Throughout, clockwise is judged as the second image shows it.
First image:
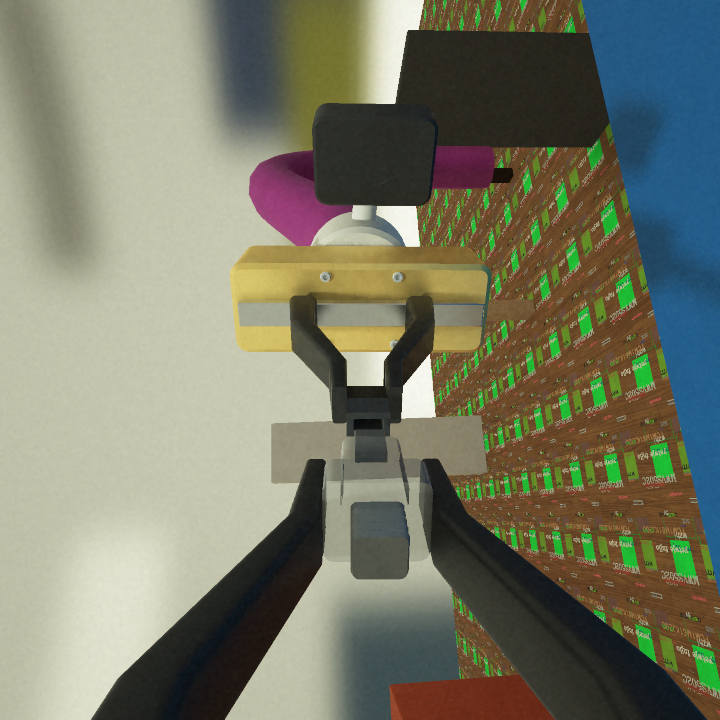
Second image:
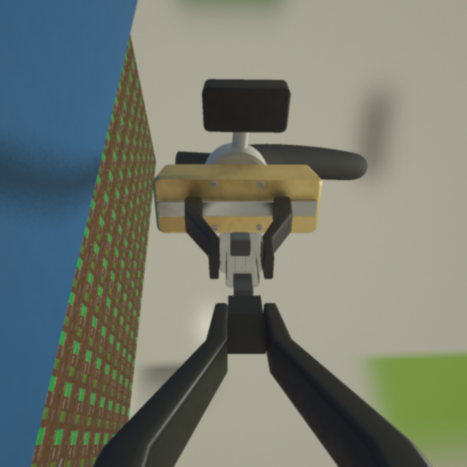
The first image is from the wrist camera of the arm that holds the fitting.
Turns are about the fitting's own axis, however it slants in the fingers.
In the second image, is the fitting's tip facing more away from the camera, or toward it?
Toward
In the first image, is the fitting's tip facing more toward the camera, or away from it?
Away
